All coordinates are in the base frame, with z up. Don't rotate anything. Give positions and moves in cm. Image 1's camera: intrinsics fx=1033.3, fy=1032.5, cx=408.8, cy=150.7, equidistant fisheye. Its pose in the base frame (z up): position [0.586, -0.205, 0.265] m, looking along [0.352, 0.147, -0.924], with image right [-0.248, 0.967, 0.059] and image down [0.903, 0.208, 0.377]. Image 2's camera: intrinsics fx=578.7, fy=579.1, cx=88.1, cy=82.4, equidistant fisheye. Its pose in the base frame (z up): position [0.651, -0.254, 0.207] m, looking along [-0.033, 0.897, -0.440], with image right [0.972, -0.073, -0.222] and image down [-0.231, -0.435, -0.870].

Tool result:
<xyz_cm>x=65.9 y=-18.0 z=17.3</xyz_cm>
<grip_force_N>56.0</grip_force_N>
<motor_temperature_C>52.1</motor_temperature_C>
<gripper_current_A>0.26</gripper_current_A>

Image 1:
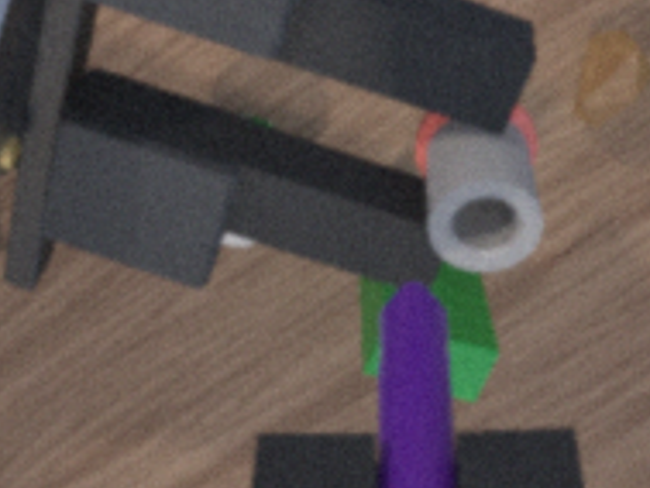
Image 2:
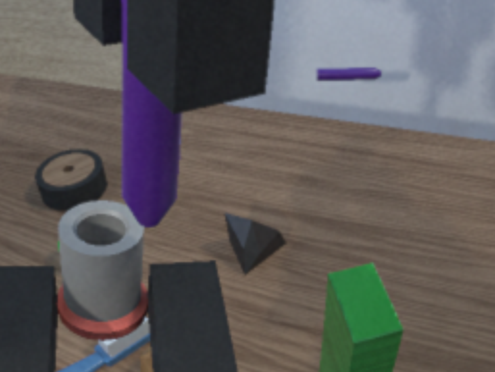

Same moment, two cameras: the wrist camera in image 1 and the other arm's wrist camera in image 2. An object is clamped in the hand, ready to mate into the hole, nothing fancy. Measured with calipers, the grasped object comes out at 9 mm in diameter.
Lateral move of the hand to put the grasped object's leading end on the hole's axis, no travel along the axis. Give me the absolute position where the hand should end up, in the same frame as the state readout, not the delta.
x=65.2 y=-17.1 z=17.4
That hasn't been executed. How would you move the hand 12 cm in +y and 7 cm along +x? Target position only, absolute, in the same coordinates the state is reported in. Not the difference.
x=72.9 y=-6.0 z=17.3
